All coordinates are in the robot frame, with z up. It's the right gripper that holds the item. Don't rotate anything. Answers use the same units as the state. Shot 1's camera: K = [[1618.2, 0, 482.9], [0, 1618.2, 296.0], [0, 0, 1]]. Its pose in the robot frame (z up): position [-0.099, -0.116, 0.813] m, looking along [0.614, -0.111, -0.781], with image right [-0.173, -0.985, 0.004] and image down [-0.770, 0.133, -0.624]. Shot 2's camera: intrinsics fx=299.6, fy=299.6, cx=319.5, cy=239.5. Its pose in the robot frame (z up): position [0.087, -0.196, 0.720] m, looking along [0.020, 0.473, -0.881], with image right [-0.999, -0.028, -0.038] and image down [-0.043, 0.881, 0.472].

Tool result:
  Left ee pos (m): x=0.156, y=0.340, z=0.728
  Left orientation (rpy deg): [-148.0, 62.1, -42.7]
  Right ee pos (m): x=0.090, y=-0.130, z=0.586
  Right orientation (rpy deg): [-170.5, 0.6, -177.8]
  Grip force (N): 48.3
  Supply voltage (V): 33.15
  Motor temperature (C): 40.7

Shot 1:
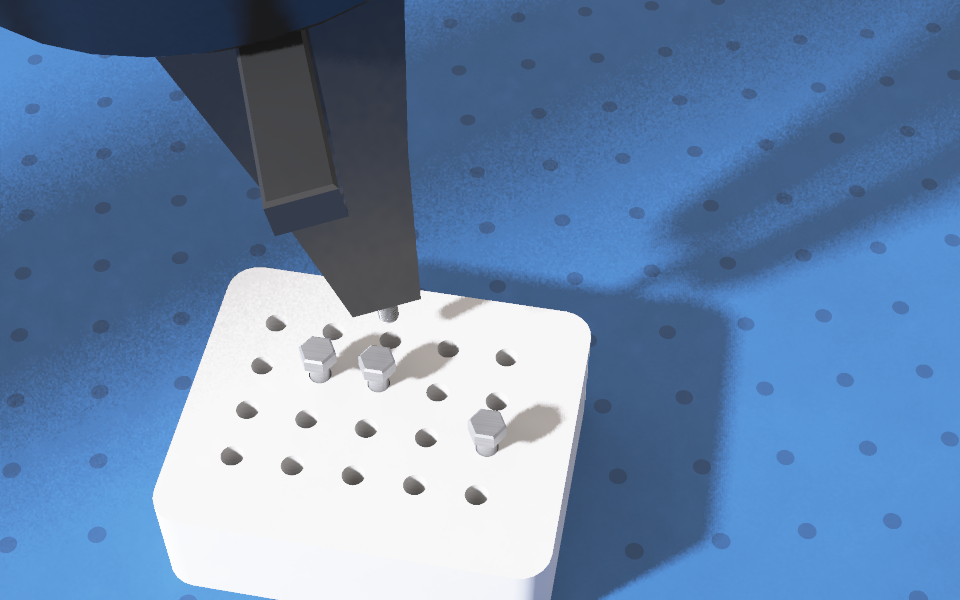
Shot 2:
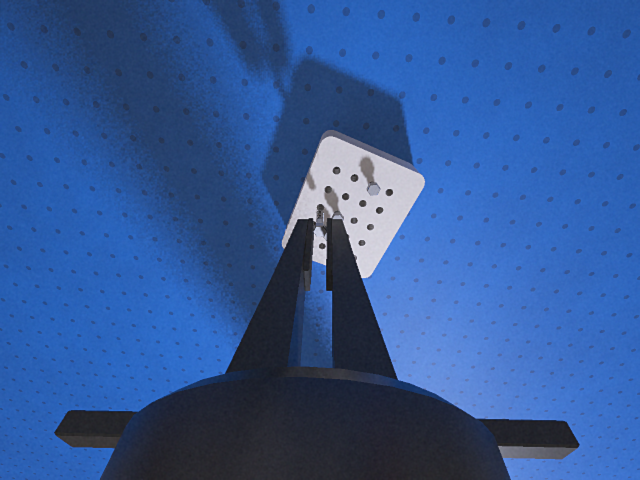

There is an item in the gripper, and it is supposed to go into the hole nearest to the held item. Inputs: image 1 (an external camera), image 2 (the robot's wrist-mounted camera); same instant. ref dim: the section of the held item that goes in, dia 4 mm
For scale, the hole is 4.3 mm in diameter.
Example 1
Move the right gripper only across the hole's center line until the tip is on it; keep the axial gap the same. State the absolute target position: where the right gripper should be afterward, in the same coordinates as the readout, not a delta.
x=0.090, y=-0.130, z=0.586
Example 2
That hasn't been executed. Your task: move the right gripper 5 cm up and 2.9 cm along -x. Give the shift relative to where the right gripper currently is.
x=-0.029, y=0.000, z=0.050
